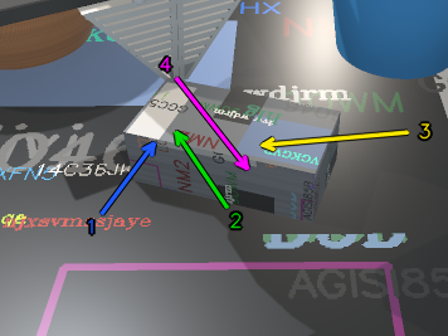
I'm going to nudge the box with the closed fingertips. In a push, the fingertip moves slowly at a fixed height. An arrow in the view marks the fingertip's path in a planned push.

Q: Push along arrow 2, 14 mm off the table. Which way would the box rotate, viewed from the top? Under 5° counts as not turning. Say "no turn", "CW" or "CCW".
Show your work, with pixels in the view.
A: The push goes from [226, 206] to [176, 132].
In the view, it goes mostly up.
The center of mass is at [236, 146]. Projected to the push's height, it's at [235, 141].
The push's line passes left of the center of mass.
Pushing up, left of the center of mass, turns it clockwise.
Answer: CW
